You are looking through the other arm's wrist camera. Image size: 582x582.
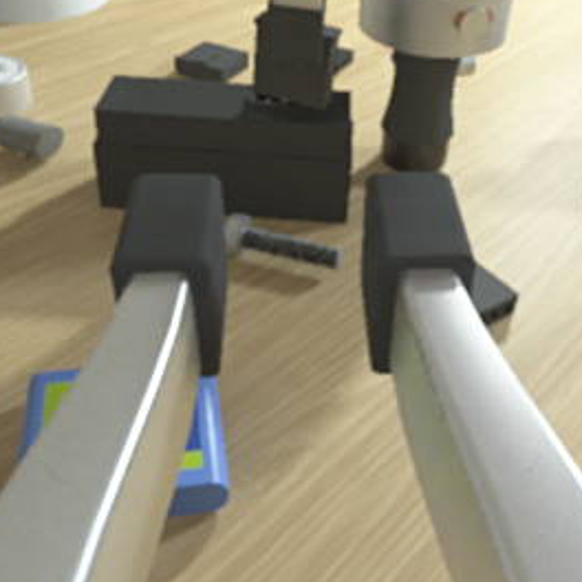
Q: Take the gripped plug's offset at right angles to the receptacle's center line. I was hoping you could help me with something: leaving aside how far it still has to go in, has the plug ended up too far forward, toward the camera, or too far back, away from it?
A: forward
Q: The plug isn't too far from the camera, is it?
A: No, it isn't.
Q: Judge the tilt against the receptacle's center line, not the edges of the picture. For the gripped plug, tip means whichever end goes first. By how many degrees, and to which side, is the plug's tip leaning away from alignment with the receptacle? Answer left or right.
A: 3 degrees, left
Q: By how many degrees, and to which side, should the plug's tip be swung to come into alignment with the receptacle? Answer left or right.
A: 3 degrees, right
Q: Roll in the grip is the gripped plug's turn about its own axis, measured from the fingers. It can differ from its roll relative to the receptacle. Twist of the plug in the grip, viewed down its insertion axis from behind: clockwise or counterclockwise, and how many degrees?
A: Clockwise 17°
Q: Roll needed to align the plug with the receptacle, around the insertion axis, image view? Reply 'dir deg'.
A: ccw 17
